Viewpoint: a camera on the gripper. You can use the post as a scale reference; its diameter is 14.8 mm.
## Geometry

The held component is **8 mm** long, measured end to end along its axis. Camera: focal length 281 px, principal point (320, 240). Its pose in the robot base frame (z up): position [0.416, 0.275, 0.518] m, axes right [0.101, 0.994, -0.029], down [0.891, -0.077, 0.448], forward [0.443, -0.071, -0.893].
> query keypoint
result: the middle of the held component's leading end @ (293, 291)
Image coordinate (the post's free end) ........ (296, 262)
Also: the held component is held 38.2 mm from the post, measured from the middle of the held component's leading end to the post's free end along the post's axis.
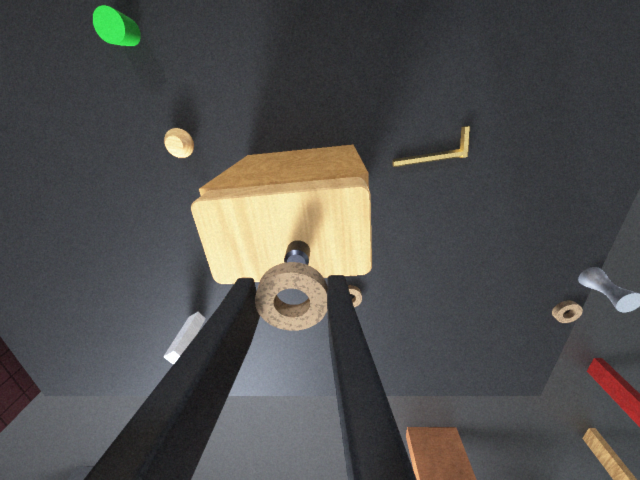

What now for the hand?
Swing the held component's tail end 2° left, pivoting on its leading end. Shift the held component 1.4 mm left and 8.9 mm farther from the camera. Then slide it straight on.
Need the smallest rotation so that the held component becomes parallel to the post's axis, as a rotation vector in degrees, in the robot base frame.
[2, -1, 0]
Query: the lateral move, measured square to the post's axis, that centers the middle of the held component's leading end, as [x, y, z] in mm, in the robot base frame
[8.1, -3.9, 0.0]
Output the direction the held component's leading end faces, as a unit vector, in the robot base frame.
[-0.02, -0.04, -1.00]
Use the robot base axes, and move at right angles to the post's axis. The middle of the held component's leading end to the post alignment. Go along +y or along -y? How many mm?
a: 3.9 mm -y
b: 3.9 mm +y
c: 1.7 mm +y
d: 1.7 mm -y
a
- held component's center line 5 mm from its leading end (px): (292, 298)
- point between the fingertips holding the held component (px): (292, 296)
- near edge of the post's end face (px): (297, 254)
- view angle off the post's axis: 32°
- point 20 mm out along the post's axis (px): (292, 282)
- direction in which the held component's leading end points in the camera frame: [-0.01, -0.46, 0.89]
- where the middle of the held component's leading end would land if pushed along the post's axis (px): (301, 250)
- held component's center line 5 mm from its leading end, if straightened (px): (292, 298)
